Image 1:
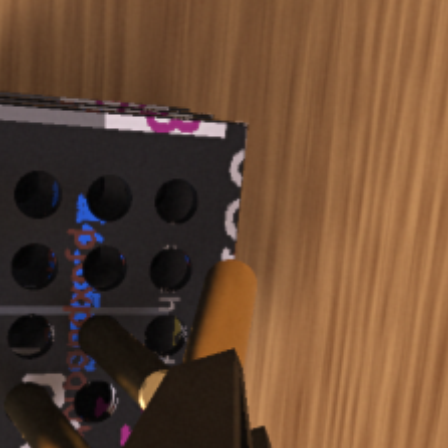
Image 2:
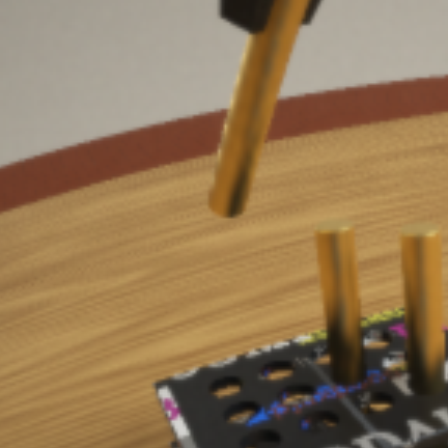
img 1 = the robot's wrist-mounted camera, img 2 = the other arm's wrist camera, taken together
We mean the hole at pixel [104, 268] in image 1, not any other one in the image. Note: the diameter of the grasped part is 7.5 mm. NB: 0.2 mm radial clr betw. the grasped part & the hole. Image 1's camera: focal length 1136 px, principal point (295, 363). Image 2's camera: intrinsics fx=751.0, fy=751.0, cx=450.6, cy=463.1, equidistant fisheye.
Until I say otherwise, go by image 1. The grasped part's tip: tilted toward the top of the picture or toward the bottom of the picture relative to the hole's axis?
up
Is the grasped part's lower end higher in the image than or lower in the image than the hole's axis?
higher
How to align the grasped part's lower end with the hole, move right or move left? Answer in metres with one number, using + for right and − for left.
-0.0070
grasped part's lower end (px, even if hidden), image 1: (231, 282)
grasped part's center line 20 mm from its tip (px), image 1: (217, 344)
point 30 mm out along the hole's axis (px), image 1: (162, 309)
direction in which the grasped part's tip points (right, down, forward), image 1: [0.03, -0.45, 0.89]
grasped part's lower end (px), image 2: (226, 206)
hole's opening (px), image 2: (296, 393)
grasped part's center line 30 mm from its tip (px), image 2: (263, 66)
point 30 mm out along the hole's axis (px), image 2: (276, 258)
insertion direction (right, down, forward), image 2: [0.02, 0.79, 0.61]
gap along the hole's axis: 0.0405 m
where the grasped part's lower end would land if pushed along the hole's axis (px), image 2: (257, 390)
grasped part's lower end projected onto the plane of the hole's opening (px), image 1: (142, 232)
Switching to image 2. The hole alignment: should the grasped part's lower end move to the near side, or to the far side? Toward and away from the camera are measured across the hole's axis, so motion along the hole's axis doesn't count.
near side
